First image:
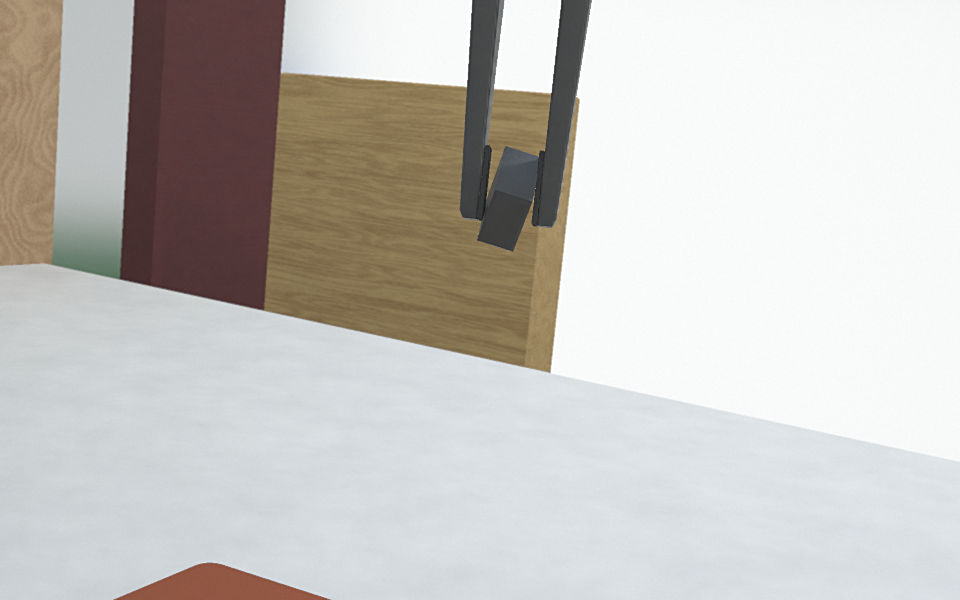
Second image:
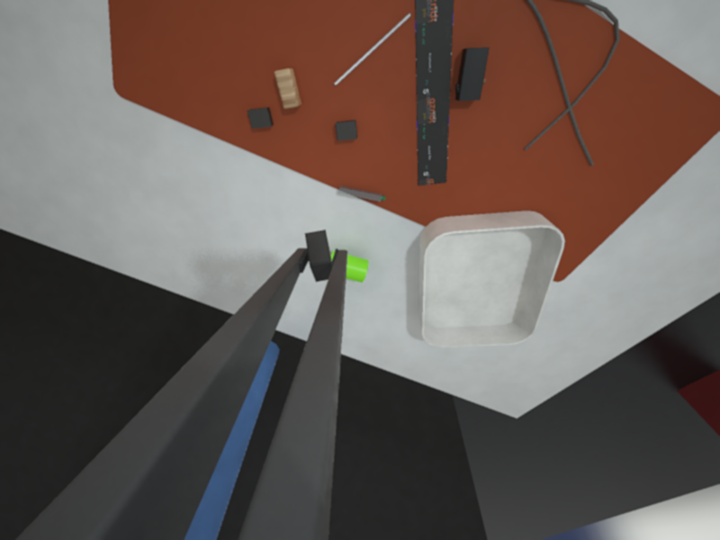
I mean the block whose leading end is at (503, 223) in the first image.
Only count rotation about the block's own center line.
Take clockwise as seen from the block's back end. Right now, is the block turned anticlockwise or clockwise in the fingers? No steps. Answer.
anticlockwise
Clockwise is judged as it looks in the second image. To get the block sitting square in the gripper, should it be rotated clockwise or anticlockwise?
clockwise
